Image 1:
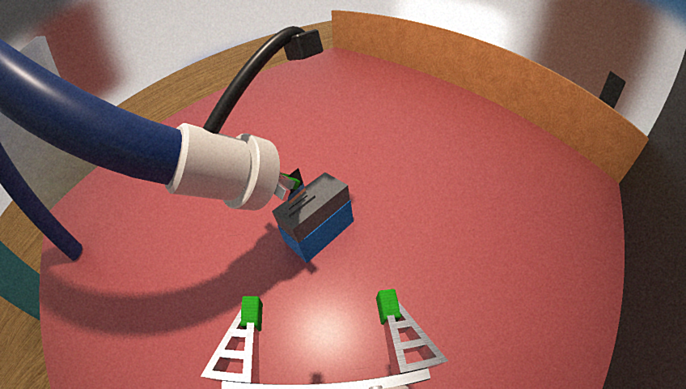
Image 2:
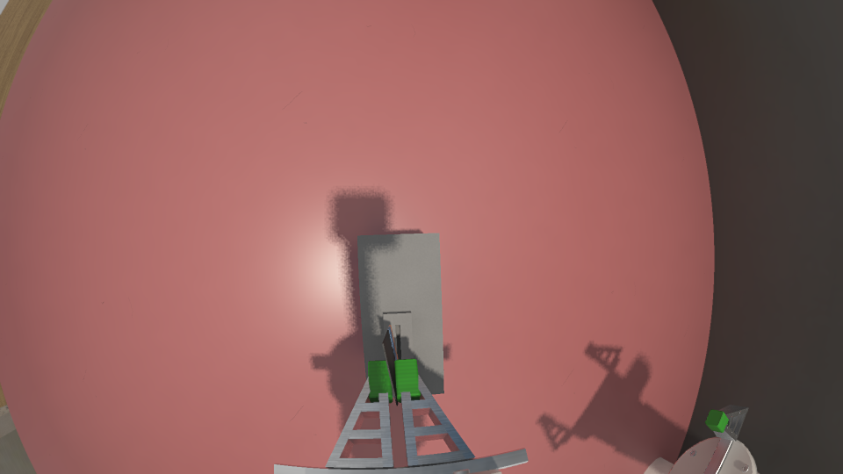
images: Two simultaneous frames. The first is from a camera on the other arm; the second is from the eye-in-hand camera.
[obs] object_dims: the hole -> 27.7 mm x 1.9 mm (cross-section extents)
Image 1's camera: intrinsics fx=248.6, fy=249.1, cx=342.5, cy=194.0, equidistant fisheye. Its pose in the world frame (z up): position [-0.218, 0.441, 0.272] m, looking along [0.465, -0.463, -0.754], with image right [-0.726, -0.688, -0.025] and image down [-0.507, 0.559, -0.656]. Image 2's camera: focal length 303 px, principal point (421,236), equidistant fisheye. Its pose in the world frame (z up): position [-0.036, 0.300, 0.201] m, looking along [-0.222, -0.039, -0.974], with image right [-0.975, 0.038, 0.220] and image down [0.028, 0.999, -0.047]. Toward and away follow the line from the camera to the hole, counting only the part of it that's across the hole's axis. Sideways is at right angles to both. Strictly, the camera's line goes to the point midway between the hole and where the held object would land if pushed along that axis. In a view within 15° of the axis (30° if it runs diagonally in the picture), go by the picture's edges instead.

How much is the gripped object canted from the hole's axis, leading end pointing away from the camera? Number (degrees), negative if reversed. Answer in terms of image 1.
-6

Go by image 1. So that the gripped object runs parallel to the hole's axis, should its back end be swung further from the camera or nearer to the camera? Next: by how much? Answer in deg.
Nearer, 6°

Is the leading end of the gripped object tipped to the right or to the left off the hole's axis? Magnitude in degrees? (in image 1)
Right, 1°

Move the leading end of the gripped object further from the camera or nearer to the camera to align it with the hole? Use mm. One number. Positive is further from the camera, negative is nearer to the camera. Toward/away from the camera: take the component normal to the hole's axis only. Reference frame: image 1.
-2.7

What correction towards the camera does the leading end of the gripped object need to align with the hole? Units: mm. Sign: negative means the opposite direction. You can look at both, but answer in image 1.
2.7

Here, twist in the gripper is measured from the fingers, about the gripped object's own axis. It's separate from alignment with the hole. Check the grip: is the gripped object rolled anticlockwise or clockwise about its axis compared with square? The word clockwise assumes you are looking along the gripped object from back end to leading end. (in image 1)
Anticlockwise

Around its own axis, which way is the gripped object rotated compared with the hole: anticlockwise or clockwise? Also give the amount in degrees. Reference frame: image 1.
Anticlockwise, 8°

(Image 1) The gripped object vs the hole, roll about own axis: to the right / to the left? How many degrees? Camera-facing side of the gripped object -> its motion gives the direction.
Right, 8°

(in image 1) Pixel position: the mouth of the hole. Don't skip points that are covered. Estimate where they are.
(298,202)

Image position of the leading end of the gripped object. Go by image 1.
(297,196)

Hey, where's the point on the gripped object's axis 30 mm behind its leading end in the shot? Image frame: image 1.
(290,175)

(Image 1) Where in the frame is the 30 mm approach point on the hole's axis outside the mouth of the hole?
(291,182)

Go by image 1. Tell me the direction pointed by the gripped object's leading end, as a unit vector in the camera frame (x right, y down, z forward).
[0.16, 0.76, 0.63]

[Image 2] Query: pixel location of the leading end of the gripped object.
(395,351)

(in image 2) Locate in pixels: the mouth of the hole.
(399,351)

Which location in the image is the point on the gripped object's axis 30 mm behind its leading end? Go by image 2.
(390,374)

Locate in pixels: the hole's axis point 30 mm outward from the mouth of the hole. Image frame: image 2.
(402,375)

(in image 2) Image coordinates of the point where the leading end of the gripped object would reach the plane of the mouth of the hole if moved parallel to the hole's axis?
(395,347)

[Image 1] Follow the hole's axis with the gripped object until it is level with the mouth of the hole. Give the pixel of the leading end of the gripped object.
(298,200)

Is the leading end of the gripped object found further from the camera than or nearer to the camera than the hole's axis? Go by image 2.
Nearer

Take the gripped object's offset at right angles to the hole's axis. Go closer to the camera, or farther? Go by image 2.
Farther.
